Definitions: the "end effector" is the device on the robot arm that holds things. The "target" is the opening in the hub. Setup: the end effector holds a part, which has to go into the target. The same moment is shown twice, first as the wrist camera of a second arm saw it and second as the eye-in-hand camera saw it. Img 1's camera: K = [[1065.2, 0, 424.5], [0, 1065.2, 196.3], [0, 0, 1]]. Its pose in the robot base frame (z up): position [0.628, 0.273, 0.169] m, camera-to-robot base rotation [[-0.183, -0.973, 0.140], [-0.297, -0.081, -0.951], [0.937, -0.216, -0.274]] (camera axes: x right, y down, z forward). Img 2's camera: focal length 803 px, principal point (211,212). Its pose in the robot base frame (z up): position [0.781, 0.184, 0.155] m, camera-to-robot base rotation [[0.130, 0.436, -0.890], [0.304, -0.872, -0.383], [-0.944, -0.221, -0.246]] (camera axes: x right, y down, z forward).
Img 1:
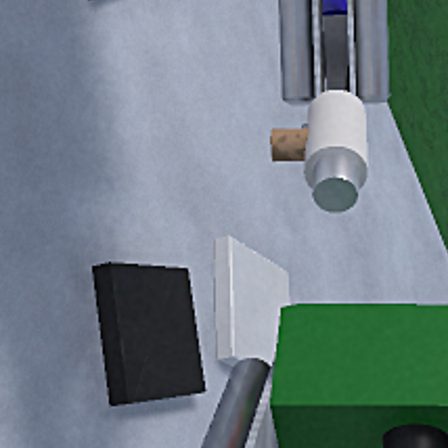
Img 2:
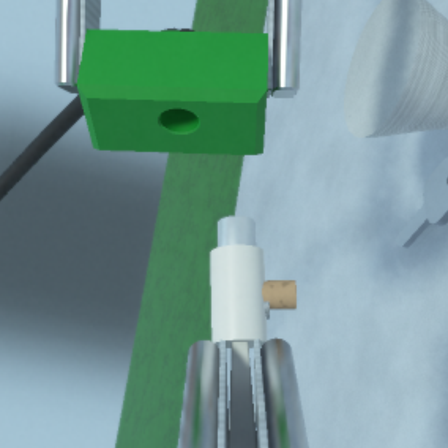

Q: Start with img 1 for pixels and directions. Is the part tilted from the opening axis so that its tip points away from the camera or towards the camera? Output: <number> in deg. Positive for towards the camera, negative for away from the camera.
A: 12.2

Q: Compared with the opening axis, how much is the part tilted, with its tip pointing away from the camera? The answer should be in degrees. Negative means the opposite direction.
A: -12.2

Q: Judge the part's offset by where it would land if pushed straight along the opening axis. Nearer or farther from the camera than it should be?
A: nearer

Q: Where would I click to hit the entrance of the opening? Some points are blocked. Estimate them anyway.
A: (417,333)

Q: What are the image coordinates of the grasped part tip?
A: (335,195)

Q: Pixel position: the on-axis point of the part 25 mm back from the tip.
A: (336,106)

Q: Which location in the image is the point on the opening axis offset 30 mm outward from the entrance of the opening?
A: (419,169)

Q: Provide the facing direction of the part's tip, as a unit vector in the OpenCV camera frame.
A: [0.06, 0.59, -0.80]

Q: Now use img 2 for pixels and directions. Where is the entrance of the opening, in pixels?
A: (179,121)

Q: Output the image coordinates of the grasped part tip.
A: (236,221)

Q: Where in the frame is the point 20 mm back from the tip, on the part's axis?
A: (239,331)

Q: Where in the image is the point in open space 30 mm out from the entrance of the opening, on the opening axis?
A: (166,256)

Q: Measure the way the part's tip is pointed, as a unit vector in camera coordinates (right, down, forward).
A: [-0.02, -0.95, 0.32]

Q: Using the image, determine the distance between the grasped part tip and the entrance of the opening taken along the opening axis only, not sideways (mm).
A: 23

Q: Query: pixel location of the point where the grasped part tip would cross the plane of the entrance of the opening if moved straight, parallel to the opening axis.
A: (240,118)

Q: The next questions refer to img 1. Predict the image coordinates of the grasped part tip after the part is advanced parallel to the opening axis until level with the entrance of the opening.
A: (324,325)

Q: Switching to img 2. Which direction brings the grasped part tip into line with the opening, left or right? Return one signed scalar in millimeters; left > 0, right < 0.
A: 12

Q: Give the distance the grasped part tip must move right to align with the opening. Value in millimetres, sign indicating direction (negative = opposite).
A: -12
